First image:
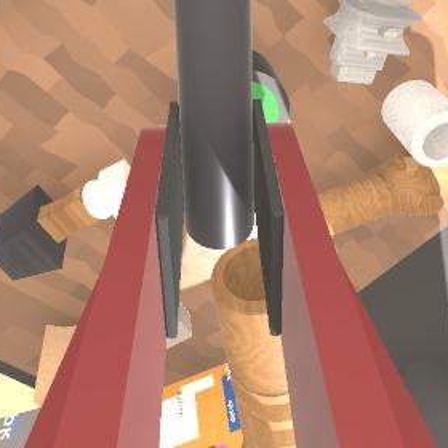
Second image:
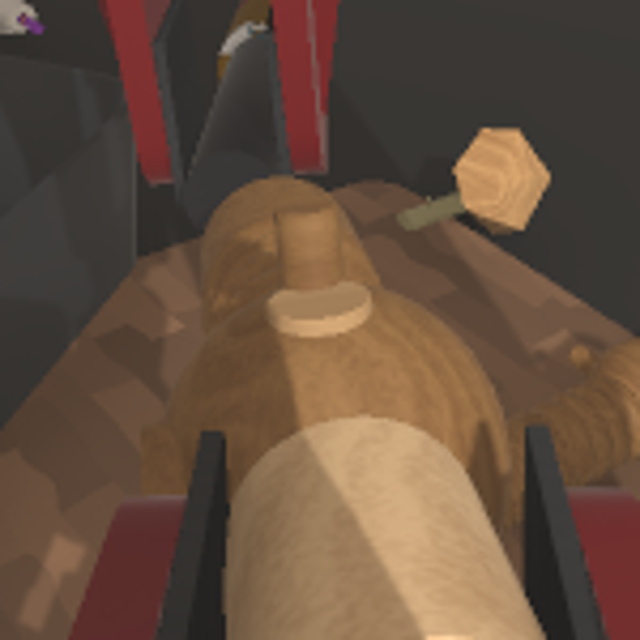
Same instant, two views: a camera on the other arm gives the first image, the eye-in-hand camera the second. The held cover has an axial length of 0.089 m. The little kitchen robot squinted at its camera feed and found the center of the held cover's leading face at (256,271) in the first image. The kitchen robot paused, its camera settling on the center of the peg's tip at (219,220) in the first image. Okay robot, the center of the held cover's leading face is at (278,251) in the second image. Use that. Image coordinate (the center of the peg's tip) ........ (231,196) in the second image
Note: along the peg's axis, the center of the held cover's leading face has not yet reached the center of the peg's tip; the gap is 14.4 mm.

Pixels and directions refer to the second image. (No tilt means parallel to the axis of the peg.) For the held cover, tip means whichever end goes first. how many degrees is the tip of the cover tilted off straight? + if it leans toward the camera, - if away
-9°
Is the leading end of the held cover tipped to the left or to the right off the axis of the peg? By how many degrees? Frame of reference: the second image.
Left, 7°
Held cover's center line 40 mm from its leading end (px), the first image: (290,438)
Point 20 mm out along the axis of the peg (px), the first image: (222,302)
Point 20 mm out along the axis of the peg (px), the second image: (214,262)
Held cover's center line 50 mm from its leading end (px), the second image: (327,439)
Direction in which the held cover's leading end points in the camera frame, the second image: [-0.14, -0.15, 0.98]
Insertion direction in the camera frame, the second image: [0.01, -0.28, 0.96]
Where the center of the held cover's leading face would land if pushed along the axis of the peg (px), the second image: (285,204)
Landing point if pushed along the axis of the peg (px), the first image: (256,212)
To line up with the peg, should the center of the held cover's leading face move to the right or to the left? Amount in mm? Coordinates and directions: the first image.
Left, 7 mm
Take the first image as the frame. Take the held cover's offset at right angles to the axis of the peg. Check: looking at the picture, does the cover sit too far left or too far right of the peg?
Too far right
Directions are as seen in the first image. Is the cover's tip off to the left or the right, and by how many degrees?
The left, 10°
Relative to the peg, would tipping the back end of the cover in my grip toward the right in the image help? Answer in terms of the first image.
No
